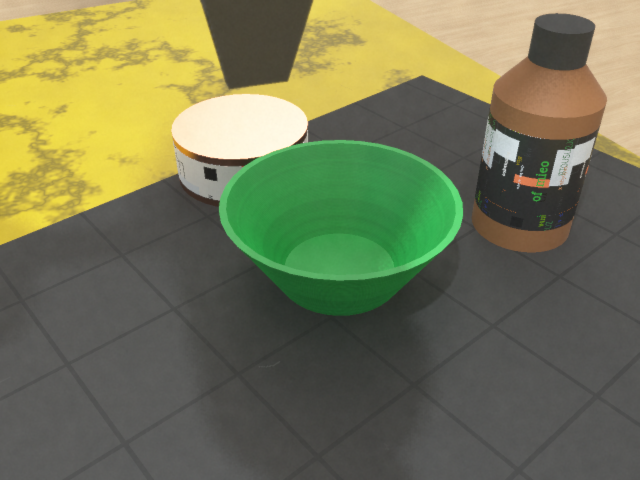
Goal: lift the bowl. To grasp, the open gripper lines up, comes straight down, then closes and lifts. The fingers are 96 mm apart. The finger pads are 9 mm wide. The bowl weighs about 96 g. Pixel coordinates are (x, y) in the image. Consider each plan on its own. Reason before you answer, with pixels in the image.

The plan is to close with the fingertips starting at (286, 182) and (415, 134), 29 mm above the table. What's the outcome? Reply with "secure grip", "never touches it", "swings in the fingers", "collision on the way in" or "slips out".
Way in: a finger hits the bowl at (281, 153).
Answer: collision on the way in

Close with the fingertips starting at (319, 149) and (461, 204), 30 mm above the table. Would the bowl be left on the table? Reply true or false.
Way in: clear.
The fingers overlap it by 17 mm from their tips.
They meet a corner or a slope.
That's too steep for friction to hold.
Answer: true
